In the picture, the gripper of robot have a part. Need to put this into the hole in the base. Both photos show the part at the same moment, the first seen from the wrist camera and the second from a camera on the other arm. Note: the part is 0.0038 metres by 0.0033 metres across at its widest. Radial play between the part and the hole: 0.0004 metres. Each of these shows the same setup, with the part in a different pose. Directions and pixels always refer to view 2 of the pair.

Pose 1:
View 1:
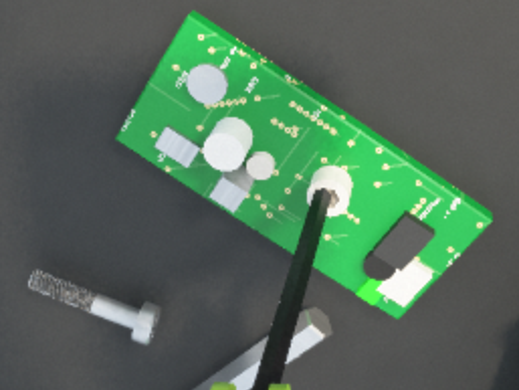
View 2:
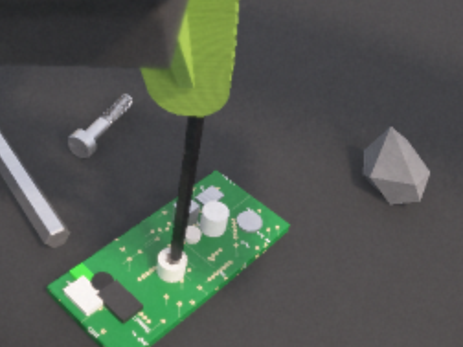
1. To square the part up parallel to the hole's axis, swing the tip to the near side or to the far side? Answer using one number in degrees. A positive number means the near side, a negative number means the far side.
0

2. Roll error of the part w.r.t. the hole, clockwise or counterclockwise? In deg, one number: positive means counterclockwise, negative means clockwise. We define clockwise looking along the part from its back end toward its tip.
16

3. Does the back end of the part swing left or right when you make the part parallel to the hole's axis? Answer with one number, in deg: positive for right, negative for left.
0
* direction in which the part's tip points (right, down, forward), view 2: [0.00, 0.68, 0.73]

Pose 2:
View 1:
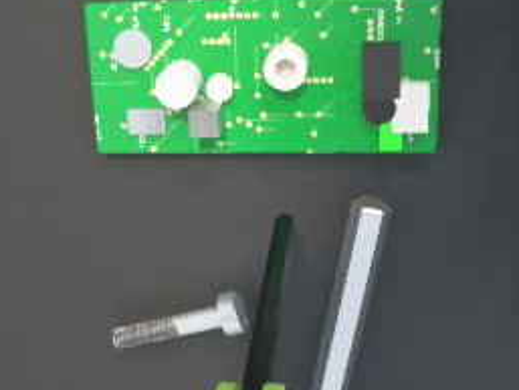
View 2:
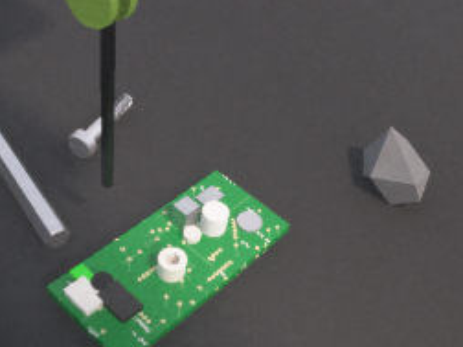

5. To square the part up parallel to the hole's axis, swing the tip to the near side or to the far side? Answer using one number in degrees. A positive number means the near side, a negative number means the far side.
0

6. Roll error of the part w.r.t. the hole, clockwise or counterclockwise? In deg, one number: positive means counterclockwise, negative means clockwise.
11

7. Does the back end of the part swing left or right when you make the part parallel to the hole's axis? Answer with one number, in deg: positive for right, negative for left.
0
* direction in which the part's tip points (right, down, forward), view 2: [0.00, 0.68, 0.73]

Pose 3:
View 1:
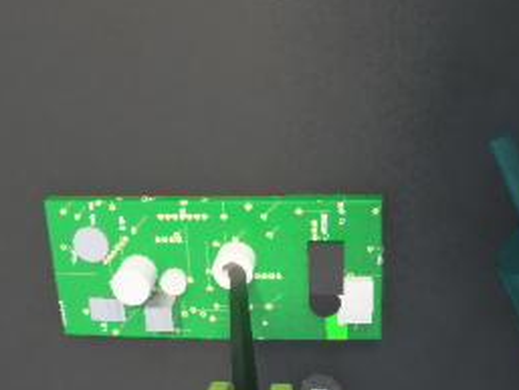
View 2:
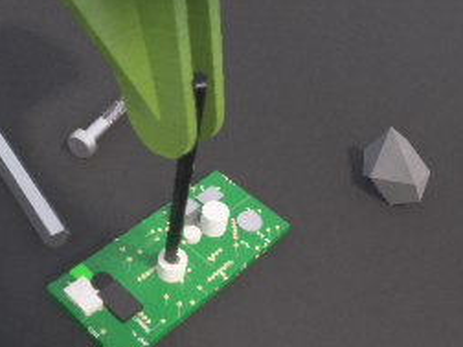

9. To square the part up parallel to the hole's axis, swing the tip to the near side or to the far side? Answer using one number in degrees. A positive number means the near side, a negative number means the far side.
12

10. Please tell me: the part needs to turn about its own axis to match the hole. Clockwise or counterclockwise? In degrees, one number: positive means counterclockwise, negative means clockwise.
0
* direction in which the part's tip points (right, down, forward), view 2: [0.03, 0.51, 0.86]
